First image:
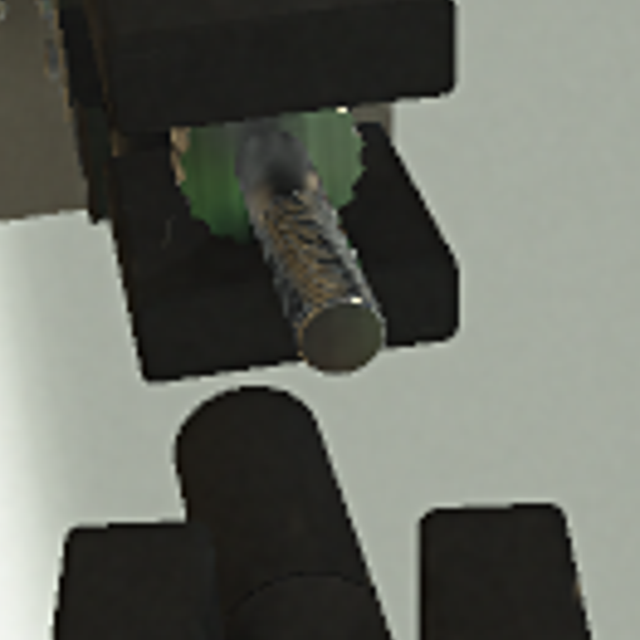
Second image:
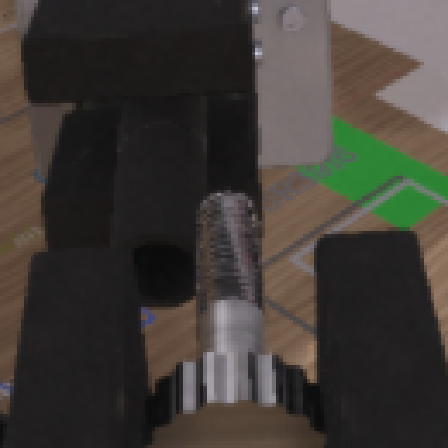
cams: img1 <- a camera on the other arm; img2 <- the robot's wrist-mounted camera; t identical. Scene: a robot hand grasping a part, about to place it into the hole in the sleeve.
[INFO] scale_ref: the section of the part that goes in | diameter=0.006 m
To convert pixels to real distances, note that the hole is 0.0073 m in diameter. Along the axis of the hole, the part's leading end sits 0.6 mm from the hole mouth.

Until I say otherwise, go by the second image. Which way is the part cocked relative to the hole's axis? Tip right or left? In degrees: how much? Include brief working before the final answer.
Tip at [227, 215]
20 mm back along its center line: [233, 365]
If it were straight, that would be at [234, 365]
The difference has a component of 1.4 px left
At about 12.32 px/mm, that's 1.4 / 12.32 = 0.1 mm
Its tail end leans asin(0.1 / 20) = 0° that way
Final answer: 0 degrees
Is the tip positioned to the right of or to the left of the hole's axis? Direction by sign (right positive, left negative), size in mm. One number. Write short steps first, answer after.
Tip at [227, 215], hole at [159, 271]
Gap along the axis ≈ 0.6 mm
Pushed straight in, it lands at [227, 212]
Its miss has a component of 68.9 px right
Scale that way ≈ 10.45 px/mm
Offset = 68.9 / 10.45 = 6.6 mm
Final answer: 6.6
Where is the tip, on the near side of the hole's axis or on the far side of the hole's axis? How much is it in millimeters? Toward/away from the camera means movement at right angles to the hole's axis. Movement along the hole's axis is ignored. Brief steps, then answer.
The second image: tip at [227, 215], hole at [159, 271]
The first image: tip at [342, 338], hole at [247, 448]
Let g be the gap along the axis, d the offset away from the second image's camera, and s the offset to the right in the second image
s ≈ 6.6 mm
In the second image it looks -5.4 mm out along the axis: 0.64 g + 0.77 d - 0.03 s = -5.4
In the first image it looks 7.8 mm across the axis (right is positive): -1.0 d + 0.1 s = 7.8
Solving: g = 0.5 mm, d = -7.1 mm
Final answer: 7.1 mm to the near side
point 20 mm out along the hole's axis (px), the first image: [203, 295]
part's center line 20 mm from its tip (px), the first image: [285, 198]
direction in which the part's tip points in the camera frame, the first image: [0.18, 0.58, -0.80]
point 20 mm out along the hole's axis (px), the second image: [155, 421]
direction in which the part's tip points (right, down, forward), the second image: [0.01, -0.60, 0.80]
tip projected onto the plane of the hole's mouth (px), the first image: [343, 343]
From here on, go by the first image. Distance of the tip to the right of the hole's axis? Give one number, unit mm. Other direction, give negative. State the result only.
8.1
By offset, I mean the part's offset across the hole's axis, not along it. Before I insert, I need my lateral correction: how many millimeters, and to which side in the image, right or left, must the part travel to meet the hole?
8.1 mm, left
